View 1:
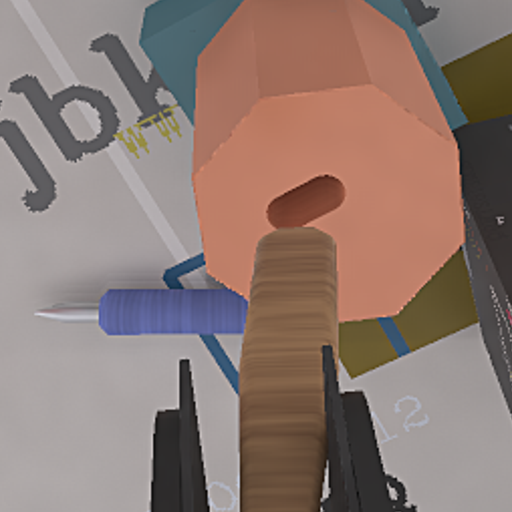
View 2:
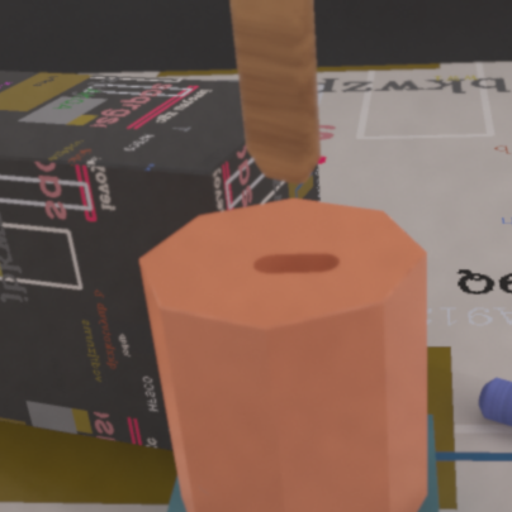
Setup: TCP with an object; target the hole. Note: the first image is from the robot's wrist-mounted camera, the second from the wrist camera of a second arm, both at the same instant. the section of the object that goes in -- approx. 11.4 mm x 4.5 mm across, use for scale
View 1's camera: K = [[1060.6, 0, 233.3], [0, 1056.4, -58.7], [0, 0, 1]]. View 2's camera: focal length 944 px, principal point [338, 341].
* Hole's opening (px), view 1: [305, 203]
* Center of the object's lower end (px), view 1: [297, 235]
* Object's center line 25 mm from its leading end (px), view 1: [291, 323]
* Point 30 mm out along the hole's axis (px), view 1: [323, 319]
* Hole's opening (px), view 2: [296, 263]
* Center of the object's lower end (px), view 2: [285, 176]
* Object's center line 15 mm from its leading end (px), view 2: [277, 78]
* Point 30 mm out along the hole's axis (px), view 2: [280, 73]
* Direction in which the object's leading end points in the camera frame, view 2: [0.04, 0.76, 0.65]
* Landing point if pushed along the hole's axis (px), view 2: [294, 278]
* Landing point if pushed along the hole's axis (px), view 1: [289, 178]

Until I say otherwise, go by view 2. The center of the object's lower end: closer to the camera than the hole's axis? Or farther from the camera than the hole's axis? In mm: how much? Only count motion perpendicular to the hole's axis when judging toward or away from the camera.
5.2 mm closer

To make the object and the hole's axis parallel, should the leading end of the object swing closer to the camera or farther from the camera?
Closer

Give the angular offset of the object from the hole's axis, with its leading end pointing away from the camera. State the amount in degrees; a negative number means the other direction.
9

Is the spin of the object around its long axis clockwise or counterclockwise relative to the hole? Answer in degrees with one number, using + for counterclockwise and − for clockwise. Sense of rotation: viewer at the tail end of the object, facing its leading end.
-25

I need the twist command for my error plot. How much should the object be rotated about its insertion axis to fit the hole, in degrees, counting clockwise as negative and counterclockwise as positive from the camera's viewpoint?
25°

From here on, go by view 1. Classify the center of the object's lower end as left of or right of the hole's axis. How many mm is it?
2.0 mm left

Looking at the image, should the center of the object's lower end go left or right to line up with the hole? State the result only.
Right
